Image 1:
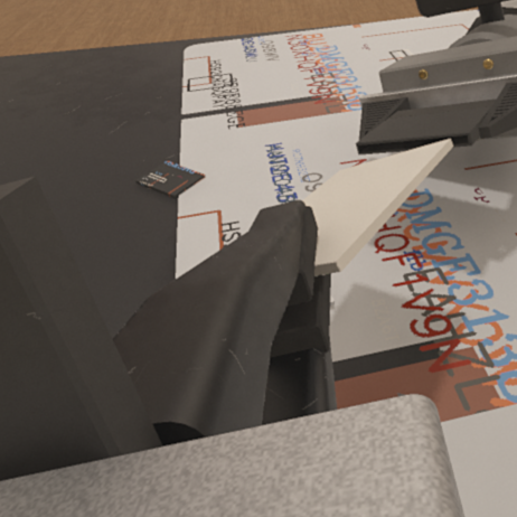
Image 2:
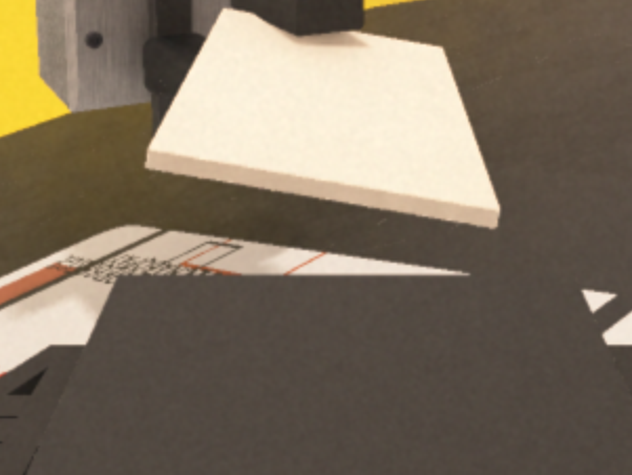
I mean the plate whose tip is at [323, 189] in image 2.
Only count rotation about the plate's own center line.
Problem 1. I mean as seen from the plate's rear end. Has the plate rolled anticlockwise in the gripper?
yes
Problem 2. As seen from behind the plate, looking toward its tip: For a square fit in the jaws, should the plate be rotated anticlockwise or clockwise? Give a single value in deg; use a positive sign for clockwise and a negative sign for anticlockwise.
10
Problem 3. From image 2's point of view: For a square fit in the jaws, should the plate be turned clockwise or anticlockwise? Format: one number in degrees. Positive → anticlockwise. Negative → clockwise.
10
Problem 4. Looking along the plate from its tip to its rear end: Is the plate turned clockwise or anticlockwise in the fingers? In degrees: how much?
clockwise, 10°
